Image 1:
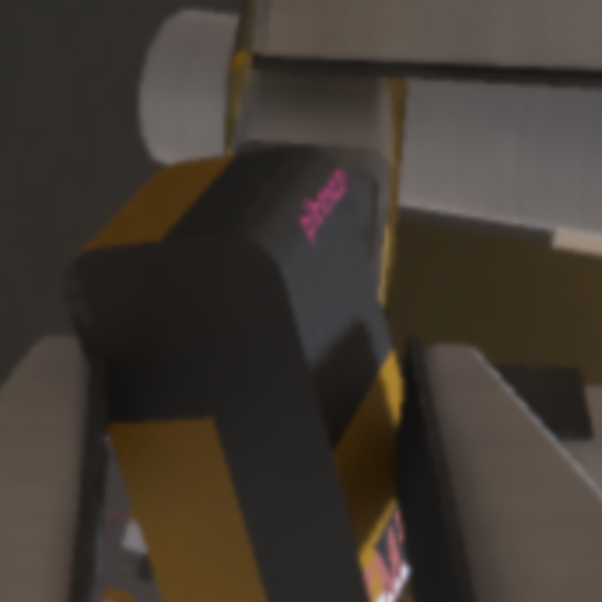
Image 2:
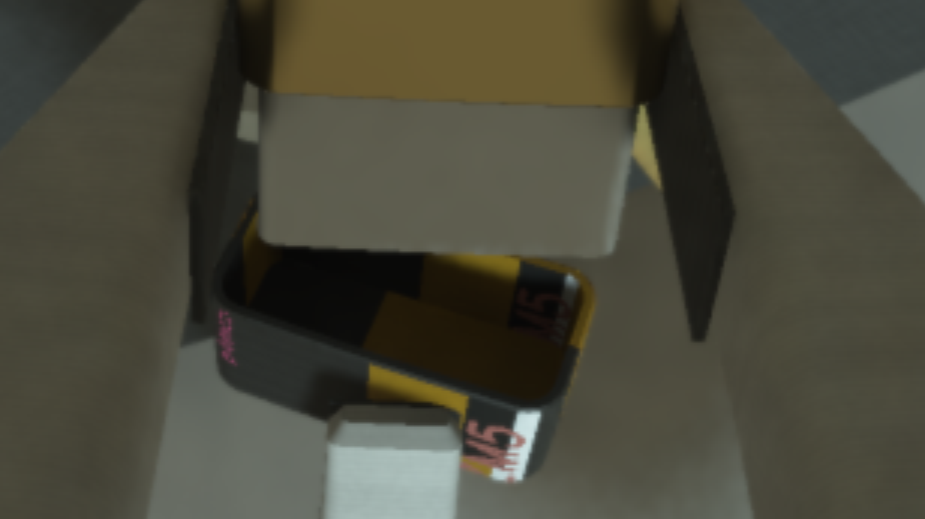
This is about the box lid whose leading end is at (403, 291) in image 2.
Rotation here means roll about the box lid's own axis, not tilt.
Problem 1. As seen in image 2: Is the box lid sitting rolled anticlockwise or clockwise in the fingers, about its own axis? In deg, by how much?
18° clockwise
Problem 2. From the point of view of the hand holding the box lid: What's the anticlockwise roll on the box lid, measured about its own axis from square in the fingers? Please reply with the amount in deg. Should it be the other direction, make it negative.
18
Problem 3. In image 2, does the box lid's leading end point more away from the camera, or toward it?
toward
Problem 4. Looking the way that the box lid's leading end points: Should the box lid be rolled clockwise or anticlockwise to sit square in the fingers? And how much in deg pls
18° clockwise
